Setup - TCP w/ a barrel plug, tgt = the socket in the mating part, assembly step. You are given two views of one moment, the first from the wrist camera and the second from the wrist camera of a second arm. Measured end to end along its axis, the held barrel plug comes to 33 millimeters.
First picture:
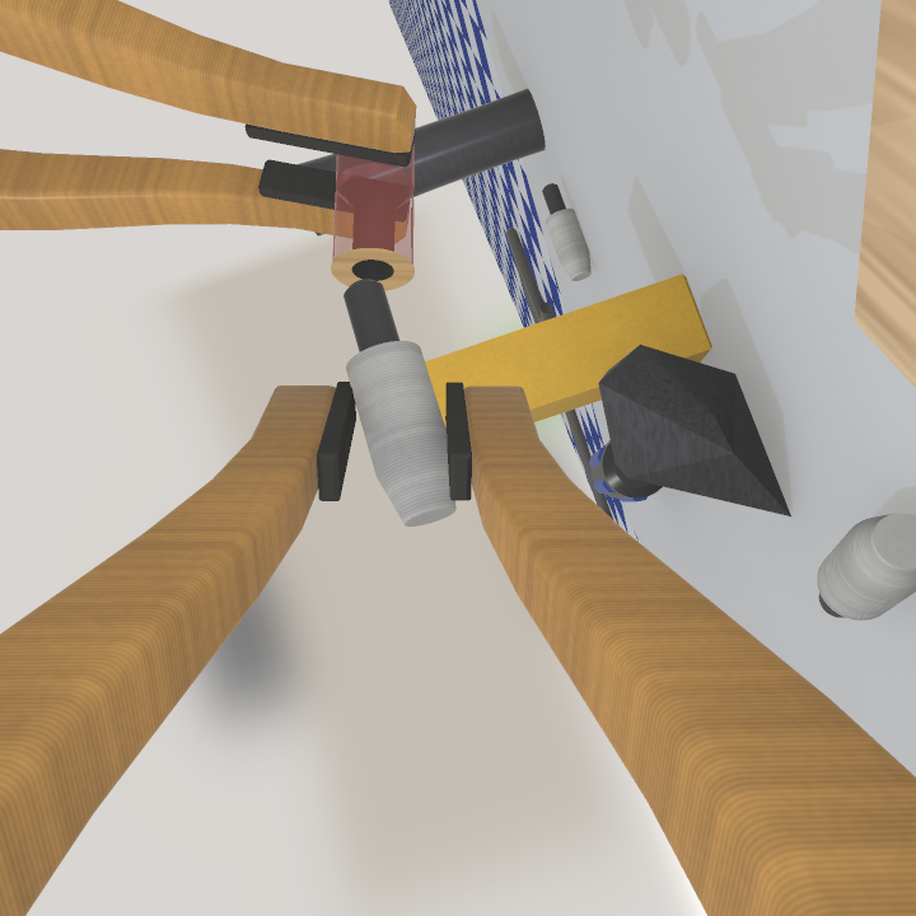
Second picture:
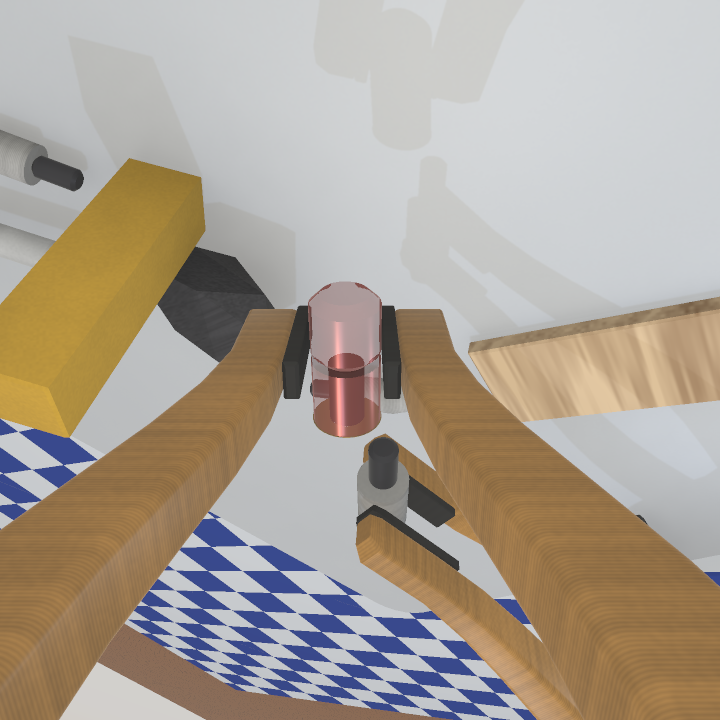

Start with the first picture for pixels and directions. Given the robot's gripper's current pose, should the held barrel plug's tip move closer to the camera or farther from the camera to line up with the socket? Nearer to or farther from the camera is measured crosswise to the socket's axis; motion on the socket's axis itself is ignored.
Farther
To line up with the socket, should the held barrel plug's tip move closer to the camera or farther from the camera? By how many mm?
6.4 mm farther
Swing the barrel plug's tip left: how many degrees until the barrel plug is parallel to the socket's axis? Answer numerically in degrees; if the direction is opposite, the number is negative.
-16
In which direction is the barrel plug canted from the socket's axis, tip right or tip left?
Left
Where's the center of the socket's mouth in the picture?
(373, 270)
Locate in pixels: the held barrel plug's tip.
(362, 287)
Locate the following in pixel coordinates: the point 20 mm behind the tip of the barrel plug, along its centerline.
(402, 422)
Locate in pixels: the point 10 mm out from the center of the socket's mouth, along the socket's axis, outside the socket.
(371, 333)
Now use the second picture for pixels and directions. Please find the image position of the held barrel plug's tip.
(383, 447)
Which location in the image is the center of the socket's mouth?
(347, 415)
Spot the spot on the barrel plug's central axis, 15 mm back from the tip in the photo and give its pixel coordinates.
(382, 489)
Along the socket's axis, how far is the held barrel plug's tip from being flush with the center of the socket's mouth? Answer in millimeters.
6.3 mm
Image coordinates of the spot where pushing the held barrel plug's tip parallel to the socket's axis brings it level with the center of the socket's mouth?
(384, 419)
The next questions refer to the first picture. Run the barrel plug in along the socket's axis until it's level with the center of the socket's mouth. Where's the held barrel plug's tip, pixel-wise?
(363, 245)
